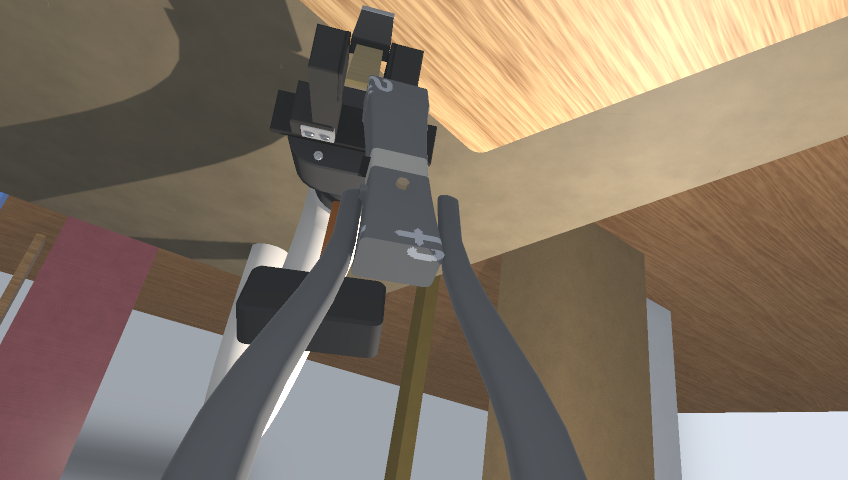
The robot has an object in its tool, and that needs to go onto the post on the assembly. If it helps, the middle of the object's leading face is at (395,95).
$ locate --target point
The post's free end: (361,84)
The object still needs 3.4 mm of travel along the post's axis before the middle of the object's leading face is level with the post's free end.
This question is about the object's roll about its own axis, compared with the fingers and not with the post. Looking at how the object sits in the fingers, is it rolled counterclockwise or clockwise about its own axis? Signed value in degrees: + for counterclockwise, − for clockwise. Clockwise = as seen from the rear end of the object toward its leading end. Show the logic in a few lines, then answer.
Across its leading end, its midline runs from (366,88) to (423,103)
Square in the fingers, that would run from (366,94) to (424,97)
So it's rolled about 12° clockwise
Final answer: -12
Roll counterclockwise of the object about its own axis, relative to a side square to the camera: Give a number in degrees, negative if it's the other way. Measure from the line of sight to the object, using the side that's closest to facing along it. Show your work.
Across its leading end, its midline runs from (366,88) to (423,103)
Square to the camera, that would run from (366,95) to (424,96)
So it's rolled about 15° clockwise
Final answer: -15
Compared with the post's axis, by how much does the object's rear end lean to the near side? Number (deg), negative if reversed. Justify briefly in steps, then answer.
Leading end at (395,95)
50 mm back along its center line: (396,185)
If it were straight, that would be at (391,163)
The difference has a component of 21.0 px to the far side
At about 3.4 px/mm, that's 21.0 / 3.4 = 6.2 mm
Its rear end leans asin(6.2 / 50) = 7° that way, so its leading end points to the near side
Final answer: -7
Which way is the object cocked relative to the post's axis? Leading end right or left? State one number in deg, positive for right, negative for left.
-3
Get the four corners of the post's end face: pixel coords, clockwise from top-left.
(345,78), (377,86), (376,91), (344,83)
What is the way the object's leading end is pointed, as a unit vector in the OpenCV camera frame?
[-0.05, -0.68, 0.73]
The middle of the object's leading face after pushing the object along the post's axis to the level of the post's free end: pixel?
(395,92)
